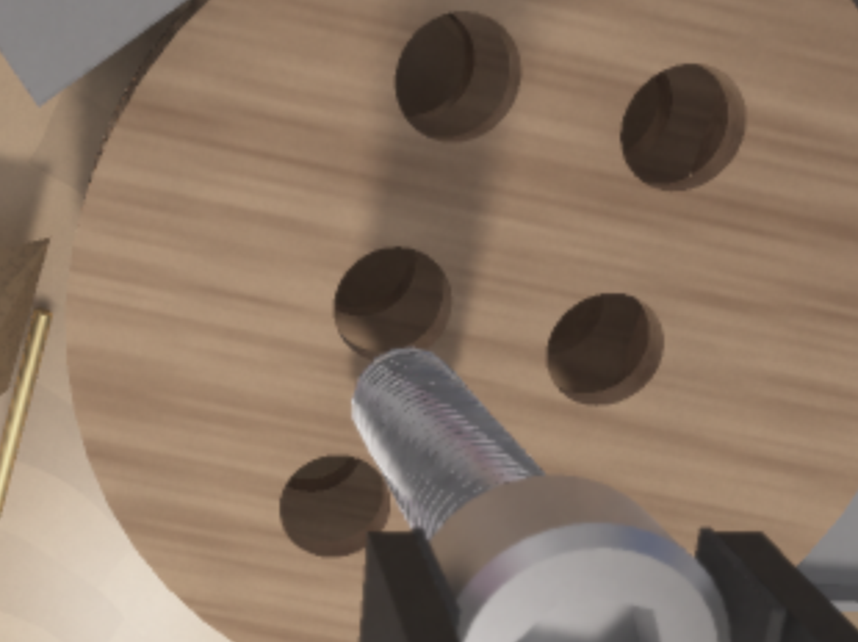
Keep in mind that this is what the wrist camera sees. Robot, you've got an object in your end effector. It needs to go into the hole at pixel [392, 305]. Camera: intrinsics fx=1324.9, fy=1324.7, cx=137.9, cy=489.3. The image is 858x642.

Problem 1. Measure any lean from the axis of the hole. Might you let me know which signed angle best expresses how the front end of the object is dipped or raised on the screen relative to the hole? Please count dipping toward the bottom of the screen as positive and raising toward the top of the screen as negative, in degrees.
+3°
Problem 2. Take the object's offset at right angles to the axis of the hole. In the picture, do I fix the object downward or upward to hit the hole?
Fix it upward in the picture.
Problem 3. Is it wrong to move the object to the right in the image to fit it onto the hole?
Yes
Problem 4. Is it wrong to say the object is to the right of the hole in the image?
No
